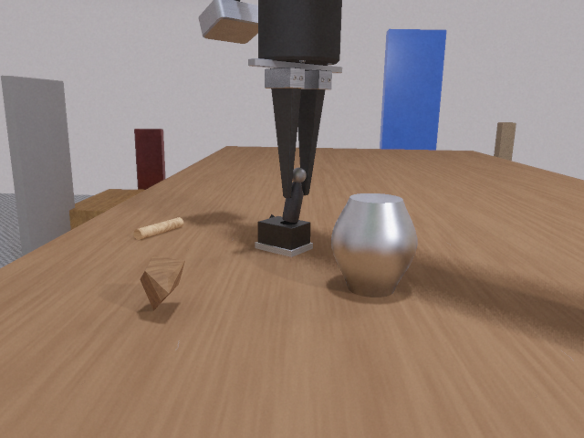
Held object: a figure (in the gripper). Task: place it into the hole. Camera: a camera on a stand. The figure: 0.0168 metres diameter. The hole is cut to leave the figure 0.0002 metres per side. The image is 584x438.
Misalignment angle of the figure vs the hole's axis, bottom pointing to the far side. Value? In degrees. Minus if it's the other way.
1
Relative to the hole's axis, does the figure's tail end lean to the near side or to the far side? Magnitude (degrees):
1 degree to the near side
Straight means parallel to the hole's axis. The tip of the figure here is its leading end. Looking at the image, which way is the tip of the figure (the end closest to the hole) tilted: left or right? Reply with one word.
left
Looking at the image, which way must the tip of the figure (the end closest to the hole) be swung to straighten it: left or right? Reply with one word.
right
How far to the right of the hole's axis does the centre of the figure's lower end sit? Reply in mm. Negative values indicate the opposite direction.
1.5
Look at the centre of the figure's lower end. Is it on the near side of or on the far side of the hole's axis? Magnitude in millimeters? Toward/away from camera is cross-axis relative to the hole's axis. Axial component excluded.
Hard to tell from this view: probably between 14.0 mm to the near side and 3.0 mm to the far side. I'd look again from closer, or from another side.
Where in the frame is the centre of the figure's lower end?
(290, 220)
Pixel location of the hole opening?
(288, 222)
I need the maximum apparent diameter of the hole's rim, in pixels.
17
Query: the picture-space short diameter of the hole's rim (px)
4
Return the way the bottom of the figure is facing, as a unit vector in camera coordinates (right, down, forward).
[-0.18, 0.95, 0.25]
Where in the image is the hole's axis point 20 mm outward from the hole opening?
(288, 203)
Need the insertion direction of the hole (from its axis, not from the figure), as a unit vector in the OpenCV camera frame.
[-0.02, 0.97, 0.23]
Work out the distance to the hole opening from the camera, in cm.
47.1 cm
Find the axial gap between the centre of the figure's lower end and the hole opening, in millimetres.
2.8
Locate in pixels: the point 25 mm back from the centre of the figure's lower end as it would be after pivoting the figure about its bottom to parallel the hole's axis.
(290, 195)
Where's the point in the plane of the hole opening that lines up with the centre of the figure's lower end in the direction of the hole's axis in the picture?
(290, 223)
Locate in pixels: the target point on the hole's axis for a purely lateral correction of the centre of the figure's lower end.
(288, 219)
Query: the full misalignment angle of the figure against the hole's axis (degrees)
9
